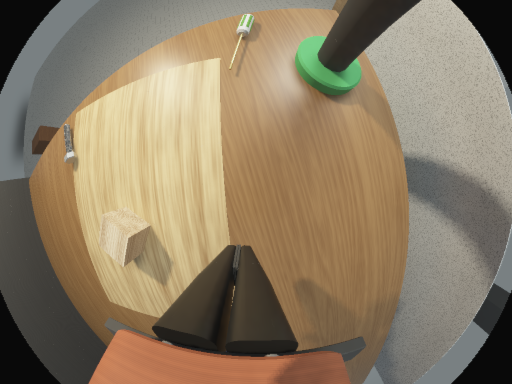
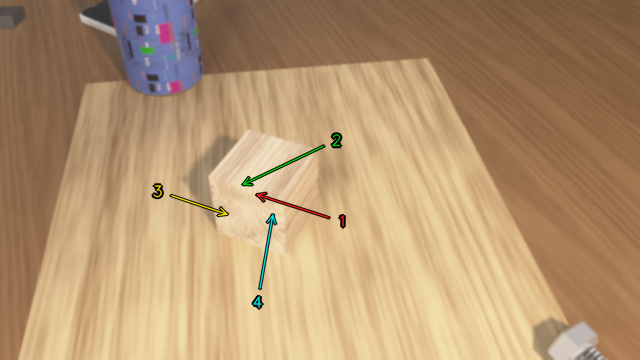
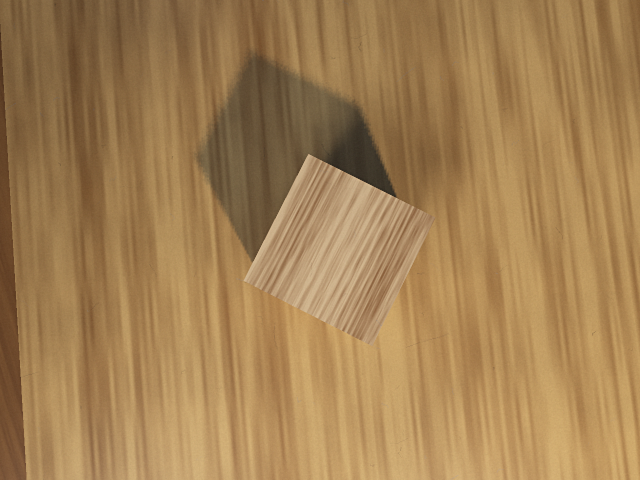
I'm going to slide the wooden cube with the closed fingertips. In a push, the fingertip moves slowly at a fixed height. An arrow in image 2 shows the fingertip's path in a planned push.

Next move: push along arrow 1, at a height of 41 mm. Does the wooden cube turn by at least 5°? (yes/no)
yes
